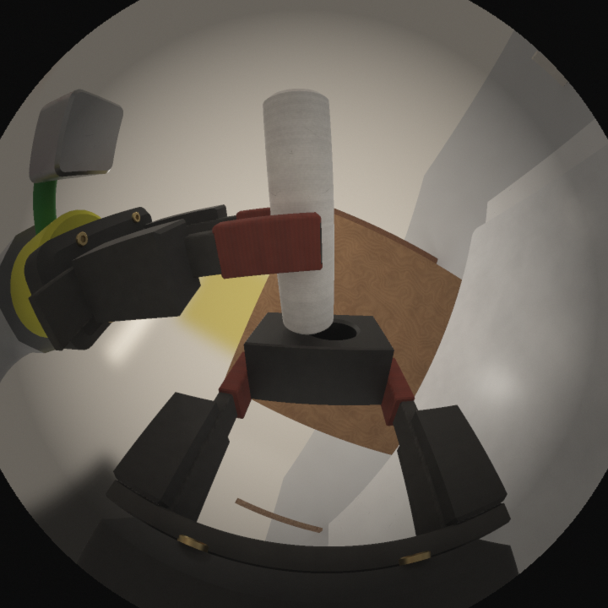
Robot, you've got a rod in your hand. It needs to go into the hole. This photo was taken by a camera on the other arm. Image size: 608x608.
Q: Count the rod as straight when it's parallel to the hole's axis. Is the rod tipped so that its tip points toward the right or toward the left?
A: Its tip points toward the right.
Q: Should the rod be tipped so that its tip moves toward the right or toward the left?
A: Its tip should move toward the left.
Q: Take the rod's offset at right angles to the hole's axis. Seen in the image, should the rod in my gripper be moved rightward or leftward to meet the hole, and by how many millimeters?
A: Rightward, 9.6 mm
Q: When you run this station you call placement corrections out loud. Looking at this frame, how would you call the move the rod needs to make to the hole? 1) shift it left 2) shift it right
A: 2
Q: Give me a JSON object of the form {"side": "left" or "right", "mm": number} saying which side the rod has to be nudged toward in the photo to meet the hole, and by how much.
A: {"side": "right", "mm": 9.6}
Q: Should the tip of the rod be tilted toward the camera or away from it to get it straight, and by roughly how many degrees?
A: Toward the camera, 15°
